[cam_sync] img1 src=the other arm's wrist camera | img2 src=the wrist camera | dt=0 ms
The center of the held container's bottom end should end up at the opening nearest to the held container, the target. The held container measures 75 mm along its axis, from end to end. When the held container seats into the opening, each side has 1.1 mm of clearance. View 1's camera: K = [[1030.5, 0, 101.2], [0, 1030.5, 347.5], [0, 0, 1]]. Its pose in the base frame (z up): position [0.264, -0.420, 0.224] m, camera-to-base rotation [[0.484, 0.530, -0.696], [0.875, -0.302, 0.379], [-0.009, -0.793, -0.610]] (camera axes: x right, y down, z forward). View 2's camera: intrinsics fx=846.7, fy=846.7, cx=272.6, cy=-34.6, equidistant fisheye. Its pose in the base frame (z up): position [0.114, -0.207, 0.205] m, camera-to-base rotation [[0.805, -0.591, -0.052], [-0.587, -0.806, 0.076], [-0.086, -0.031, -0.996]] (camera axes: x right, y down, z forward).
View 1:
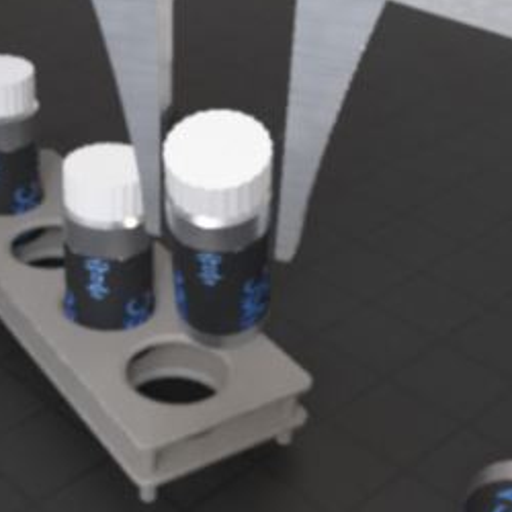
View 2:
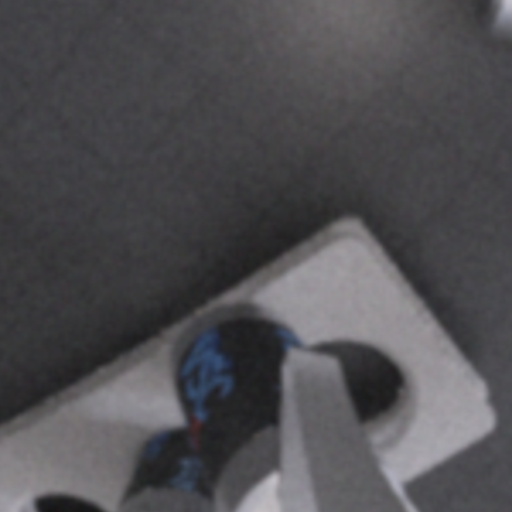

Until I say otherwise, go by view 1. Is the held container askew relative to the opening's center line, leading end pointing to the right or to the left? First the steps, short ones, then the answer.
Leading end at (222, 314)
50 mm back along its center line: (219, 212)
If it were straight, that would be at (233, 173)
The difference has a component of 12.5 px to the left
At about 3.54 px/mm, that's 12.5 / 3.54 = 3.5 mm
Its rear end leans asin(3.5 / 50) = 4° that way, so its leading end points to the right
Answer: right

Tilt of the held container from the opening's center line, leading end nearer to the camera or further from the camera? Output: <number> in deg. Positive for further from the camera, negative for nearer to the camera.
+20

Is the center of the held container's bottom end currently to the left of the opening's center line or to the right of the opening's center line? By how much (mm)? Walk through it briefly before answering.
Leading end at (222, 314), opening at (176, 368)
Gap along the axis ≈ 4.5 mm
Pushed straight in, it lands at (221, 325)
Its miss has a component of 42.5 px to the right
Scale that way ≈ 3.21 px/mm
Offset = 42.5 / 3.21 = 13.2 mm
Answer: 13.2 mm right

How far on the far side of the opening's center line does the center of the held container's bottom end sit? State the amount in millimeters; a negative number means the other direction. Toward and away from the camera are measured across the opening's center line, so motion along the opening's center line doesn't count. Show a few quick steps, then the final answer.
View 1: leading end at (222, 314), opening at (176, 368)
View 2: leading end at (233, 357), opening at (340, 402)
Let g be the gap along the axis, d the offset away from view 1's camera, and s the offset to the right in view 1
s ≈ 13.3 mm
In view 1 it looks 18.0 mm out along the axis: 0.78 g + 0.62 d - 0.02 s = 18.0
In view 2 it looks -23.7 mm across the axis (right is positive): -1.0 d - 0.01 s = -23.7
Solving: g = 4.7 mm, d = 23.6 mm
Answer: +23.6
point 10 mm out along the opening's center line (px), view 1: (177, 342)
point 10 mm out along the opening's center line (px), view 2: (340, 422)
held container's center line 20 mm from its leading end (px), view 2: (255, 402)
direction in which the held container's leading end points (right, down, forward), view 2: [-0.26, -0.04, 0.97]
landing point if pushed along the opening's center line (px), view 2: (236, 349)

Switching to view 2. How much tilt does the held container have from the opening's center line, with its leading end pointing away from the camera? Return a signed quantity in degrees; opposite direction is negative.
-1
